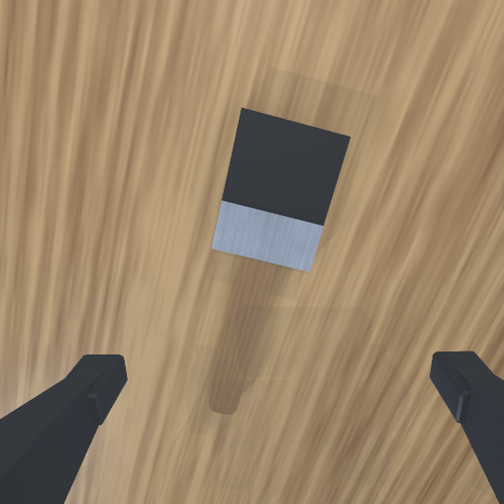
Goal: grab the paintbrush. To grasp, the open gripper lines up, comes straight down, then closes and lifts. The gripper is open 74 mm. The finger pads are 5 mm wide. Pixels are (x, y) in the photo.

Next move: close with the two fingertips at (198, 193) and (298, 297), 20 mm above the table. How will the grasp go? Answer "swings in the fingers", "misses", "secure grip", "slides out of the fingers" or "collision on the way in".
misses
